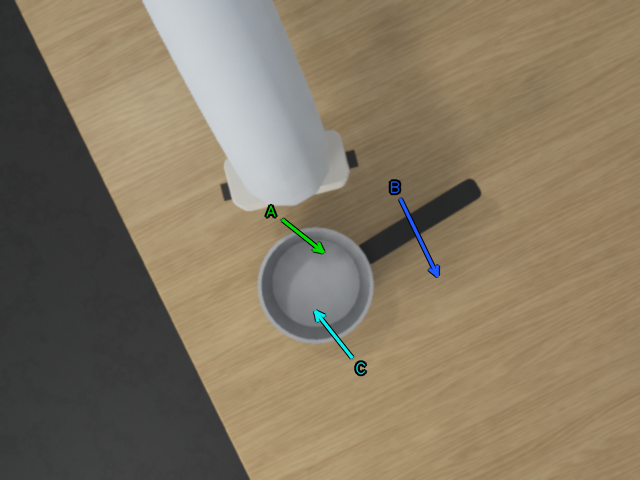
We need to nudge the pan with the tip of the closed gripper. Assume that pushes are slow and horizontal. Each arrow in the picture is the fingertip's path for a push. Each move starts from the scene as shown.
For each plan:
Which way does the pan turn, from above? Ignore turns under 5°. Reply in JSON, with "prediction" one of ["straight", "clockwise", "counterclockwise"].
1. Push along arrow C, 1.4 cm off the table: {"prediction": "clockwise"}
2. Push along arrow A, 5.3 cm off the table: {"prediction": "clockwise"}
